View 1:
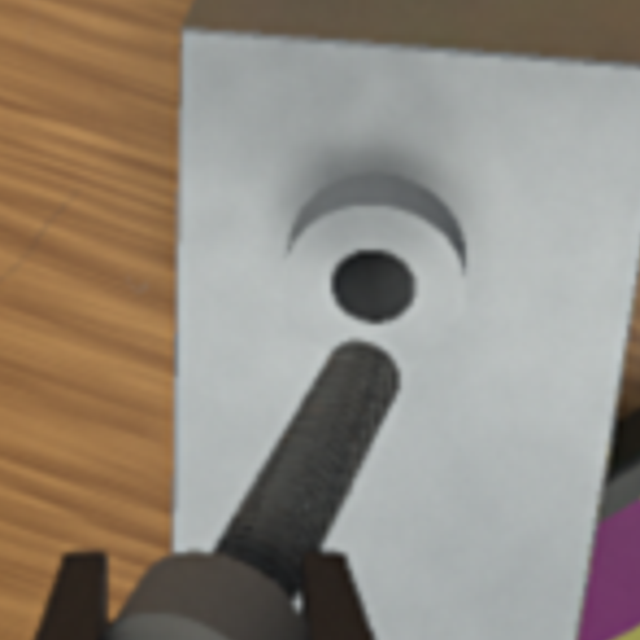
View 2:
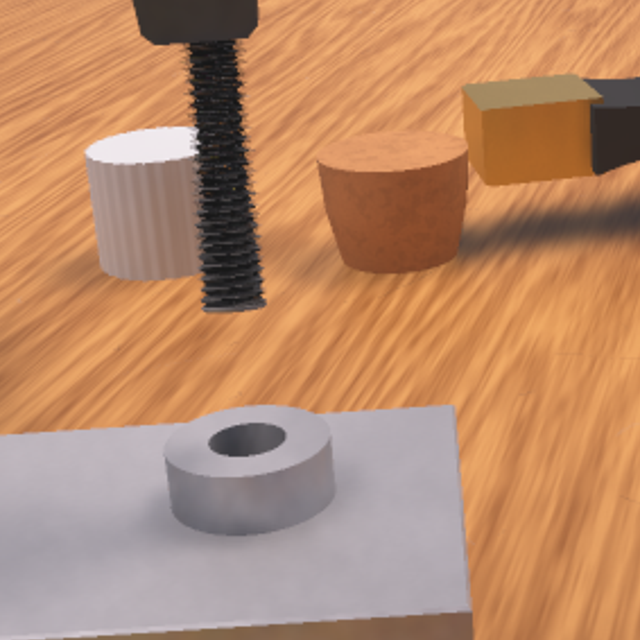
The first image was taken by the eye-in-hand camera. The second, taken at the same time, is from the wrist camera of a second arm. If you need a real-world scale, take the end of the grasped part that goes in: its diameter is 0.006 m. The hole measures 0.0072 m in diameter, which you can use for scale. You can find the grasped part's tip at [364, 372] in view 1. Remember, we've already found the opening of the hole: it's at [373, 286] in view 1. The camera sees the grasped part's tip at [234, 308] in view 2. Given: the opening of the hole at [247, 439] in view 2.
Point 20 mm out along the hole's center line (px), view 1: [358, 432]
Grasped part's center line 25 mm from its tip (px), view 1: [244, 592]
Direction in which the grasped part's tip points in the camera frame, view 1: [0.39, -0.37, 0.85]
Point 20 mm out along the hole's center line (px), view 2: [223, 232]
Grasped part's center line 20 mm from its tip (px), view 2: [215, 82]
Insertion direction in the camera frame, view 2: [0.07, 0.94, 0.34]
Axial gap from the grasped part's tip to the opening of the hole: 12.8 mm
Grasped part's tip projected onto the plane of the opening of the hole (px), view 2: [249, 439]
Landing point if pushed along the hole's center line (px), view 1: [373, 285]
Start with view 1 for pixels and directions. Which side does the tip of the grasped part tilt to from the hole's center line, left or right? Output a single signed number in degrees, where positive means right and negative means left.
+13.4
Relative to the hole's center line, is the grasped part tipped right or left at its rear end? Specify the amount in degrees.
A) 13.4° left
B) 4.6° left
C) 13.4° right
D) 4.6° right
A
